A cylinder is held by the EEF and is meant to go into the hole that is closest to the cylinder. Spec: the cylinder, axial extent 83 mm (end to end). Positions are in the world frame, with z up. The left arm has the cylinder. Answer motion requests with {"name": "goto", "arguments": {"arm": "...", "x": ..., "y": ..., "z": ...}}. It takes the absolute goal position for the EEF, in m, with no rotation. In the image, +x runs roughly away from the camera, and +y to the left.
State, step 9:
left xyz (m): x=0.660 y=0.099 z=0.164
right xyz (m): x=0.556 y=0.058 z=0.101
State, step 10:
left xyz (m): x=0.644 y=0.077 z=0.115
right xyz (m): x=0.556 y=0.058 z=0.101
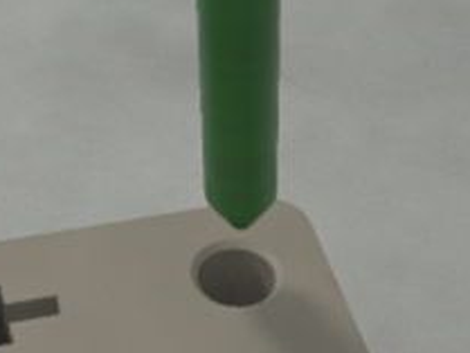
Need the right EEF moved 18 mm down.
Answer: {"name": "goto", "arguments": {"arm": "right", "x": 0.556, "y": 0.058, "z": 0.083}}

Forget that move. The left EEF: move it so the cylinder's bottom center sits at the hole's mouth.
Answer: {"name": "goto", "arguments": {"arm": "left", "x": 0.643, "y": 0.077, "z": 0.105}}

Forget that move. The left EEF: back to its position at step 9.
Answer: {"name": "goto", "arguments": {"arm": "left", "x": 0.660, "y": 0.099, "z": 0.164}}
